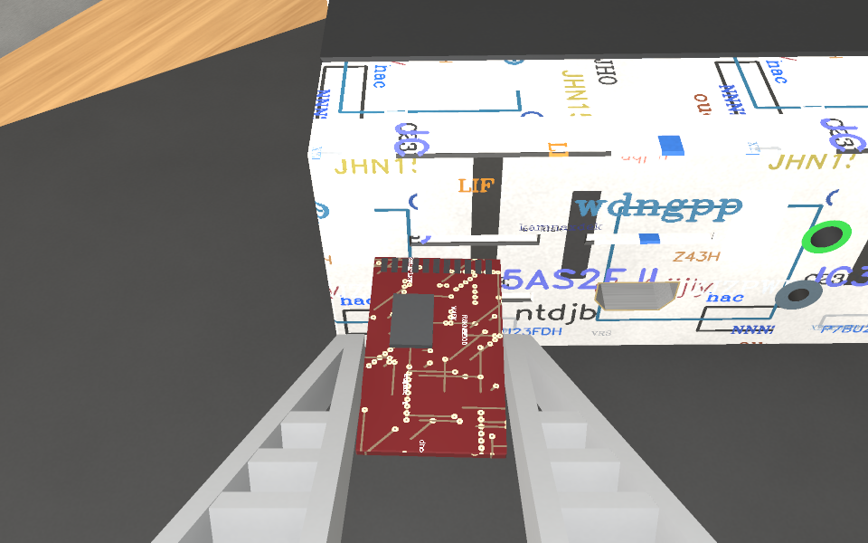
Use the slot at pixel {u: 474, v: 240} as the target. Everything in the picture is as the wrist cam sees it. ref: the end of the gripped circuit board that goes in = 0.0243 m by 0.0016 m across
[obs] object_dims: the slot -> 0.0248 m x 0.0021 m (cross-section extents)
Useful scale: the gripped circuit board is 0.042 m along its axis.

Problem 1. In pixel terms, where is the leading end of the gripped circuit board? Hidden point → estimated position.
(437, 260)
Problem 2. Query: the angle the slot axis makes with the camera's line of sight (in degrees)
46 degrees
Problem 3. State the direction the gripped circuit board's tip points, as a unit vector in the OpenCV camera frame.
[0.03, -0.76, 0.65]
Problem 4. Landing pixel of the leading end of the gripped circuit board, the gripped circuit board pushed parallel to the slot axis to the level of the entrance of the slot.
(437, 243)
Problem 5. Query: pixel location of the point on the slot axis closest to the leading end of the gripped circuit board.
(475, 257)
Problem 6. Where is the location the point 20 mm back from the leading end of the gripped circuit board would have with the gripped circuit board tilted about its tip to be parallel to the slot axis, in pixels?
(437, 342)
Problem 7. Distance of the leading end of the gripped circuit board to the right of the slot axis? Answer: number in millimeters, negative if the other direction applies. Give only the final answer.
-7.3
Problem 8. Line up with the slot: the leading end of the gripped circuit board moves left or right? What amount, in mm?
right, 7.3 mm
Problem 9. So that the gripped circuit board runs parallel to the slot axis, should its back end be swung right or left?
right
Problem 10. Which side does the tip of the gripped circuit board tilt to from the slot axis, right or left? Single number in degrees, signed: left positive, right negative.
-2
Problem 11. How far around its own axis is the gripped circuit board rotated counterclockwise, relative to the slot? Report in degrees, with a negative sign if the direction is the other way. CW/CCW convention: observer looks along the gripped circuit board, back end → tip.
-1
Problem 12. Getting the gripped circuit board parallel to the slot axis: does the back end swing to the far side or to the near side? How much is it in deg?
near side, 1 degree
